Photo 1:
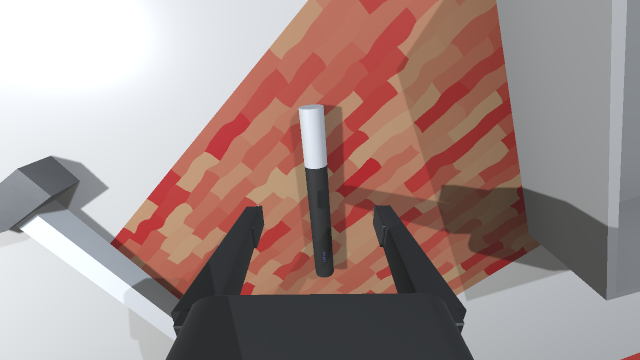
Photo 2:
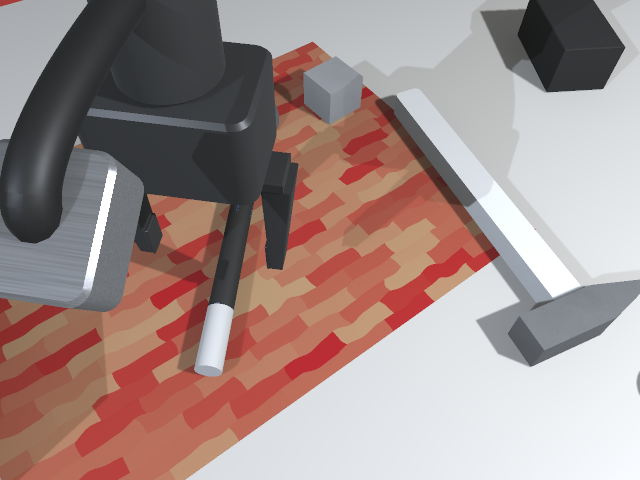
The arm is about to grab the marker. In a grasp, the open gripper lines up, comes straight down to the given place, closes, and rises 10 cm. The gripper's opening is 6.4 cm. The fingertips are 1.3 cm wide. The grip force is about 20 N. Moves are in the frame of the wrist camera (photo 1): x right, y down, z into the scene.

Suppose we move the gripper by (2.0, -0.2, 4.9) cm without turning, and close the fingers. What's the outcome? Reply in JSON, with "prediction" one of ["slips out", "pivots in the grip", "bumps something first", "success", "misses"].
{"prediction": "success"}

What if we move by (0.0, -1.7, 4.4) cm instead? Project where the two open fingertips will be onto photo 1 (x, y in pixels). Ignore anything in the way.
(275, 185) and (361, 184)
